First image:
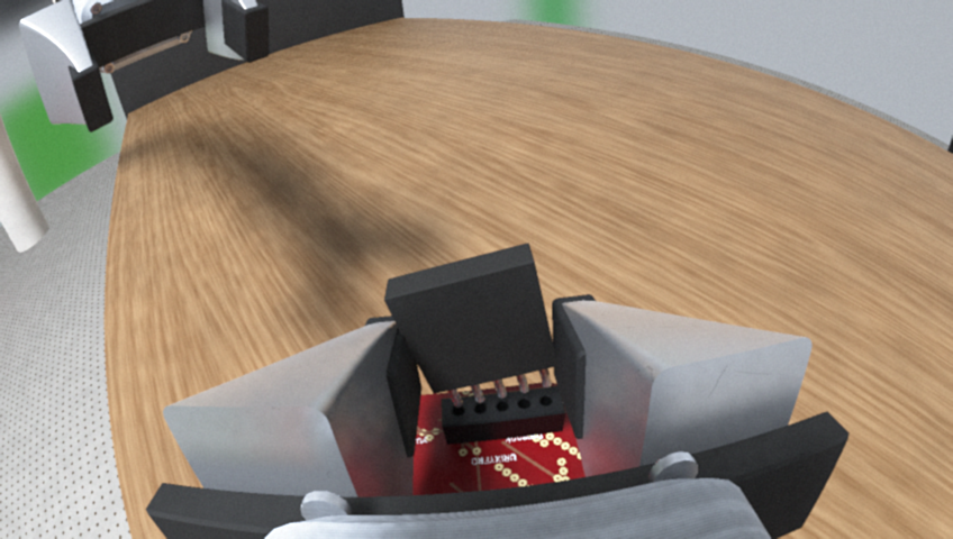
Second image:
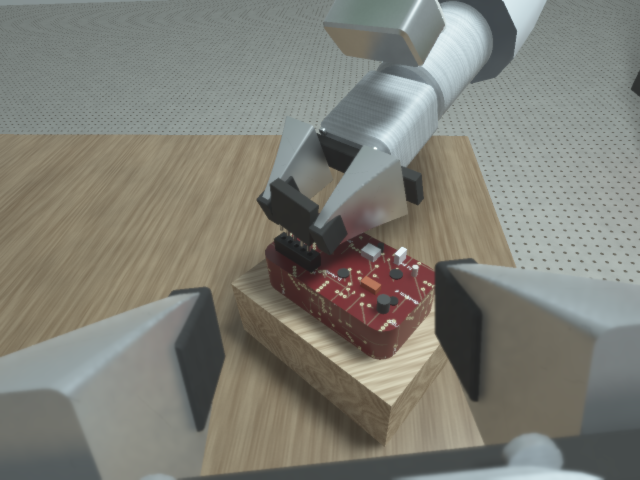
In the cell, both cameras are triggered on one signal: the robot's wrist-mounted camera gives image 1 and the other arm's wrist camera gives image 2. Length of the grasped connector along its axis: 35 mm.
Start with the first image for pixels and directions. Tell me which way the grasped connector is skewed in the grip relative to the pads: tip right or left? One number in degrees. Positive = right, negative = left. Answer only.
10
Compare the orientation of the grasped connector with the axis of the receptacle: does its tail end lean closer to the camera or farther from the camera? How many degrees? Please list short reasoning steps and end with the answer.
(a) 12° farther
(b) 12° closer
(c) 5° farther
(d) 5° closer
If it were straight, the grasped connector would be seen about 34° from end-on
It's seen about 39° from end-on
Its tail end leans 39 - 34 = 5° farther from the camera, so its tip points closer to the camera
Final answer: c
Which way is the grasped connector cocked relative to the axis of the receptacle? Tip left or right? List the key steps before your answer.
Tip at (502, 394)
30 mm back along its center line: (464, 293)
If it were straight, that would be at (495, 297)
The difference has a component of 31.0 px left
At about 5.7 px/mm, that's 31.0 / 5.7 = 5.4 mm
Its tail end leans asin(5.4 / 30) = 10° that way, so its tip points right
Final answer: Right
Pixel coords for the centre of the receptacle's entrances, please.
(502, 405)
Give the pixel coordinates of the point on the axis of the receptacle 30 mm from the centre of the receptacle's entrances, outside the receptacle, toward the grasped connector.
(495, 315)
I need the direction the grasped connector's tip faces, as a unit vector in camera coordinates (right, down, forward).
[0.26, 0.79, 0.56]
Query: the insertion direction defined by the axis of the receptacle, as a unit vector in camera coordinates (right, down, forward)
[0.08, 0.77, 0.64]
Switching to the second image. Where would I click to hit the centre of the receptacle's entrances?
(296, 245)
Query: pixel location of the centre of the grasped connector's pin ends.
(295, 239)
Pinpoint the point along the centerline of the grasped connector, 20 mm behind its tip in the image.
(294, 215)
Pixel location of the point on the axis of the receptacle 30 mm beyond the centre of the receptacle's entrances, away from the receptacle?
(291, 201)
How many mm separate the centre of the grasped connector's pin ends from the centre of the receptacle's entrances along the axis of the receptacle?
4.3 mm
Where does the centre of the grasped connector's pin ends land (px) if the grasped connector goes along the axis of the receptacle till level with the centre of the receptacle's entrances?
(295, 245)
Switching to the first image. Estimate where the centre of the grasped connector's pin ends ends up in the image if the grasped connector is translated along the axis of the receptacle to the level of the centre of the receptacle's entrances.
(503, 404)
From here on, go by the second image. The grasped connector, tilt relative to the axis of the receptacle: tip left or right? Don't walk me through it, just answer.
Left
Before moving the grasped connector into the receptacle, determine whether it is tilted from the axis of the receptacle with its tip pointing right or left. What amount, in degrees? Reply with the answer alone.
3° left
